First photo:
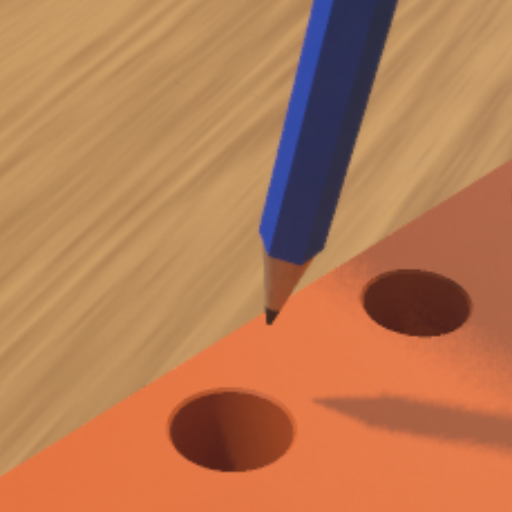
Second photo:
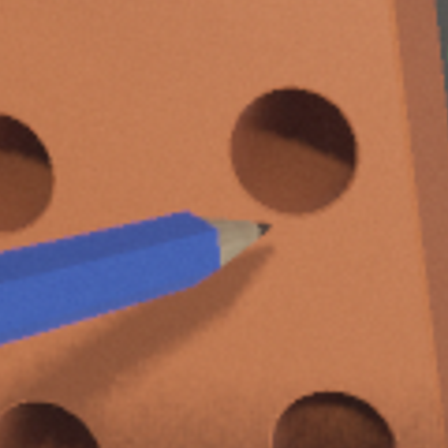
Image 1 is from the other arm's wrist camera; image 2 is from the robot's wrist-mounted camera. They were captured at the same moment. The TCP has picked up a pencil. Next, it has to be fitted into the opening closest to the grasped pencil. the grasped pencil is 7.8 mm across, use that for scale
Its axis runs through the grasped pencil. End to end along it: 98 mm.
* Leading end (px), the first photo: (269, 322)
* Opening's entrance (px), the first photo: (232, 428)
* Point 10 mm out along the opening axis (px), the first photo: (234, 368)
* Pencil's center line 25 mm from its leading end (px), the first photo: (303, 194)
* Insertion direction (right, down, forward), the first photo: [-0.15, 0.76, 0.63]
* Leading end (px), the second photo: (268, 226)
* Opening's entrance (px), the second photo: (292, 152)
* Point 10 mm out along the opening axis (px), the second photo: (276, 170)
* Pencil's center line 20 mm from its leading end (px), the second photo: (174, 252)
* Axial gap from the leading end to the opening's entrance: 0.0147 m
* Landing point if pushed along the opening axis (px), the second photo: (292, 195)
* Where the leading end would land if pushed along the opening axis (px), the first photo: (264, 411)
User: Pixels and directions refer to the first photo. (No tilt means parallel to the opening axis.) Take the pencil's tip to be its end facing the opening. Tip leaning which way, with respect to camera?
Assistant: Away from the camera.
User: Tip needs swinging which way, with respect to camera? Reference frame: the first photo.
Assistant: Toward the camera.
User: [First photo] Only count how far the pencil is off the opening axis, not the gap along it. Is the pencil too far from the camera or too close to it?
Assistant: Too far from the camera, by 3.6 mm.
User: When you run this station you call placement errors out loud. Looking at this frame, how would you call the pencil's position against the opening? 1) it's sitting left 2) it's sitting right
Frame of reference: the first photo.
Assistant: 2
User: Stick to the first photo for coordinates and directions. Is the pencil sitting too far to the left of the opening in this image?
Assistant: No
